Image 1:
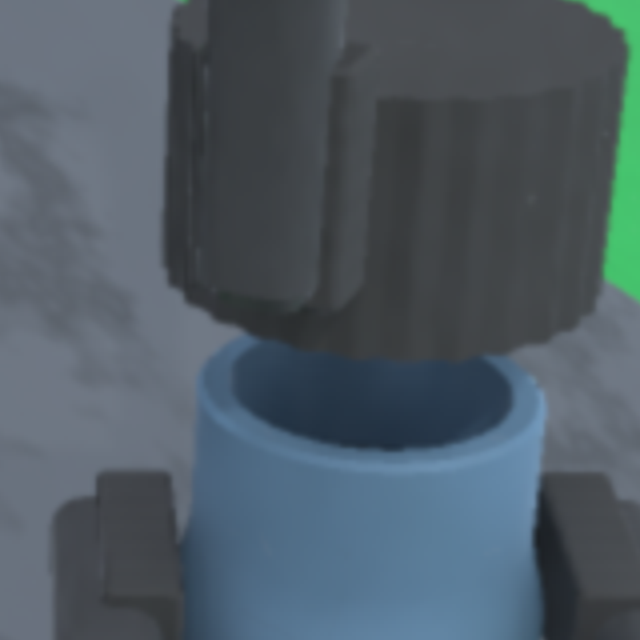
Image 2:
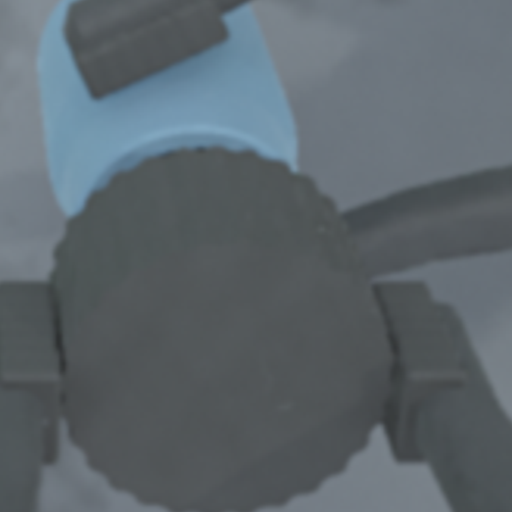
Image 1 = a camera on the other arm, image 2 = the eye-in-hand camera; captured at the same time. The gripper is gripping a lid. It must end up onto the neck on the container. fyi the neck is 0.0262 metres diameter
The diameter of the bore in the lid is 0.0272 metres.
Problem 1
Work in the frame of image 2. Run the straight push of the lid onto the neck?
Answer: Yes. It's lined up and straight, so guide it straight on.
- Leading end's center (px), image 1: (379, 269)
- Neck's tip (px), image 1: (370, 385)
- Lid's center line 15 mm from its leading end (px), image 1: (394, 74)
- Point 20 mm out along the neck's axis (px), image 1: (389, 134)
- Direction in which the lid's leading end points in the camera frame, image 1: [-0.02, 0.92, 0.39]
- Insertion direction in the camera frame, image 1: [-0.02, 0.92, 0.39]
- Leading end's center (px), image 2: (202, 280)
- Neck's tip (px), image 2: (191, 234)
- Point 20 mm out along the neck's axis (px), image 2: (215, 337)
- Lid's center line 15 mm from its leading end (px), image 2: (221, 363)
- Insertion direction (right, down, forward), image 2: [-0.03, -0.46, 0.89]
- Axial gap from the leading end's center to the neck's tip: 9.5 mm
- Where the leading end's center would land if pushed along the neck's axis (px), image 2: (191, 234)
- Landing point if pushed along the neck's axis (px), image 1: (370, 385)
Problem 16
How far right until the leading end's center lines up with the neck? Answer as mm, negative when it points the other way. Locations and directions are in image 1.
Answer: 0.0
